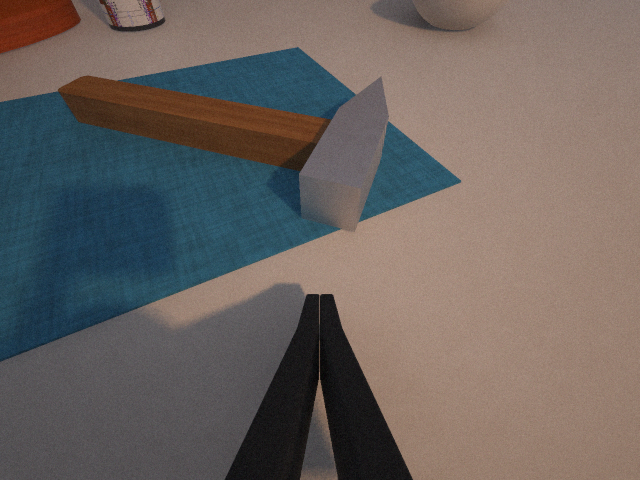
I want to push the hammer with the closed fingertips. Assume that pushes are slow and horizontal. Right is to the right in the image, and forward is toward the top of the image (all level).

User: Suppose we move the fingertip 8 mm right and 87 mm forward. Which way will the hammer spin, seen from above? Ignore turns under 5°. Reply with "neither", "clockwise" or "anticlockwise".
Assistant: neither

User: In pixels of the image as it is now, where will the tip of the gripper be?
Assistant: (333, 178)

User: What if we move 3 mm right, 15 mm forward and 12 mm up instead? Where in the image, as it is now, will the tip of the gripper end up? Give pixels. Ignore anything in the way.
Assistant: (327, 270)

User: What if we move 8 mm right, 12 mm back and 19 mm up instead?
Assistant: (343, 325)

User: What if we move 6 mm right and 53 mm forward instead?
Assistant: (331, 220)

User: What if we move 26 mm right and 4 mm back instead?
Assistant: (384, 326)

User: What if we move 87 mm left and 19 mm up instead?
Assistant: (75, 293)

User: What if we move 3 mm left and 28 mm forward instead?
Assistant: (313, 260)
